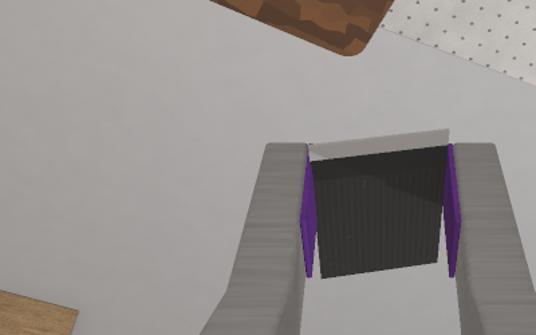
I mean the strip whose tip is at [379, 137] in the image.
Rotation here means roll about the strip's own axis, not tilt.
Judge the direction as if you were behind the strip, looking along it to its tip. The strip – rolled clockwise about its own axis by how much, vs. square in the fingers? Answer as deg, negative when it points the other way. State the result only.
9
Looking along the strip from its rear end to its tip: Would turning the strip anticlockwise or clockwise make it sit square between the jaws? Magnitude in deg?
anticlockwise, 9 deg
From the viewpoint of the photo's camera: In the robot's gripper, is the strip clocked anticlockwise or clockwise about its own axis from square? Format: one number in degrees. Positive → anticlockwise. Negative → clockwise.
9
